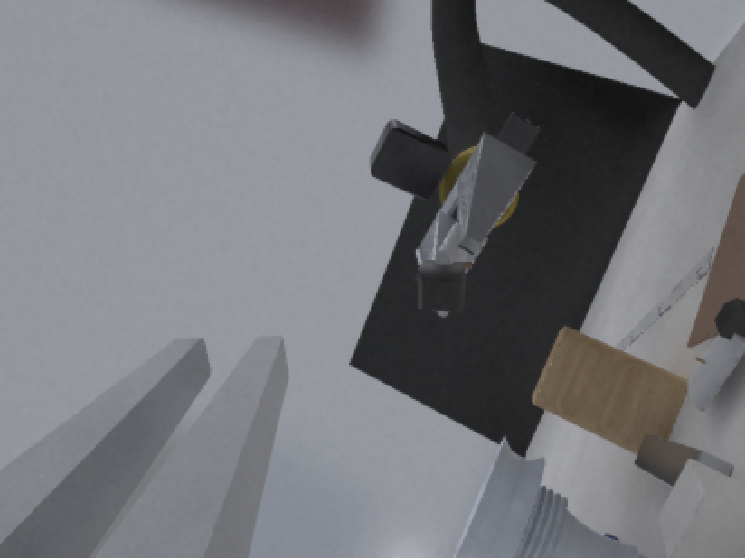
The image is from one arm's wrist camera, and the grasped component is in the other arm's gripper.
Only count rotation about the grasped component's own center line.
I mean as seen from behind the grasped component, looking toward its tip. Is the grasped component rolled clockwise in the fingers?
Yes
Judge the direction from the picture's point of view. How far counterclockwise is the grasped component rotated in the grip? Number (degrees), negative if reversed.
30
